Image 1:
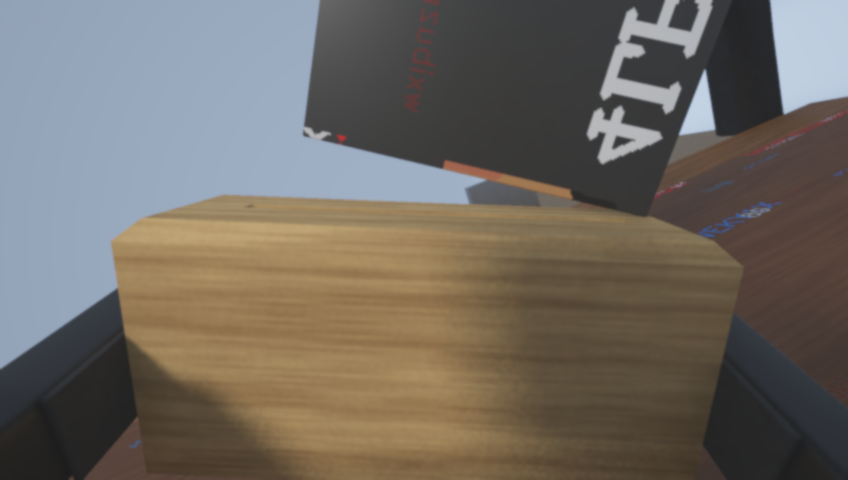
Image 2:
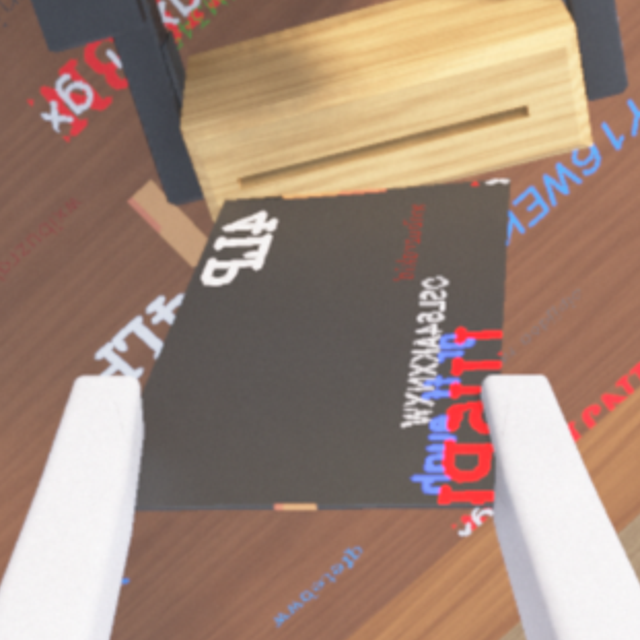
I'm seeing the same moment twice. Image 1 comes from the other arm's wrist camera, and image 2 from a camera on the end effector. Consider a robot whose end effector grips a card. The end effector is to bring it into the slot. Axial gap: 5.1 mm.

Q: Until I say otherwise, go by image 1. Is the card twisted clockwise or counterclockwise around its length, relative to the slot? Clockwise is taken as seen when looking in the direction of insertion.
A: clockwise

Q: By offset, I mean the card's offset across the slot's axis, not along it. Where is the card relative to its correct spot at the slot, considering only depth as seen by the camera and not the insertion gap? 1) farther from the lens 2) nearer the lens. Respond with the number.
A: 1

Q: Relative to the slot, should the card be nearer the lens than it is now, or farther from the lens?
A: Nearer

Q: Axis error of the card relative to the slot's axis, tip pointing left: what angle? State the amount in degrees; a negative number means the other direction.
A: 11

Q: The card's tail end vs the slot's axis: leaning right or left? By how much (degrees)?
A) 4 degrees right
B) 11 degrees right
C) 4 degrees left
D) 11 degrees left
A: B

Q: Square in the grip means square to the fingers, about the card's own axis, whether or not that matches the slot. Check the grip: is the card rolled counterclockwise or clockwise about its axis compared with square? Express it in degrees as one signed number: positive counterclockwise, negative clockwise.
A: 10

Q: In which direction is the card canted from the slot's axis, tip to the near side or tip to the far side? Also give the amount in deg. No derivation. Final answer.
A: far side, 3 degrees

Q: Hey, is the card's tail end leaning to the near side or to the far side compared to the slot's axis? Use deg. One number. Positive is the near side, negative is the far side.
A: 3

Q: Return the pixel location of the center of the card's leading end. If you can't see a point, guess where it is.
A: (470, 175)

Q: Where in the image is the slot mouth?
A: (437, 213)

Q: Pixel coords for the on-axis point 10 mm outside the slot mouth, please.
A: (440, 142)

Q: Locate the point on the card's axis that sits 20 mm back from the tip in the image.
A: (505, 36)

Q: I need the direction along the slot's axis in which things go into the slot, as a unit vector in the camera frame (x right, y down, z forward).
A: [-0.03, 0.97, 0.25]

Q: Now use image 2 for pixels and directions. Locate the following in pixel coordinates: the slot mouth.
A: (381, 148)

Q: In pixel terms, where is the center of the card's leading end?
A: (363, 191)

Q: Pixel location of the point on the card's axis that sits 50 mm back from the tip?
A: (324, 347)

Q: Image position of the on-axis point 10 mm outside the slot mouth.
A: (385, 174)

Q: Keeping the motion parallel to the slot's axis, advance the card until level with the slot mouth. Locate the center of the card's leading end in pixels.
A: (361, 177)

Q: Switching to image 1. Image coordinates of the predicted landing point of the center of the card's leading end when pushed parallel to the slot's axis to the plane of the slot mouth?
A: (468, 208)

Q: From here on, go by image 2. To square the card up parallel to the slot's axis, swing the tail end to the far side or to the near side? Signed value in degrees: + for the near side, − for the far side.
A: -2

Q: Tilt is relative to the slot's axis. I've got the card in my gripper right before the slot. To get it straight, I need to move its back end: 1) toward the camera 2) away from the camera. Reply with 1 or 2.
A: 2

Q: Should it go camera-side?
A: Yes.
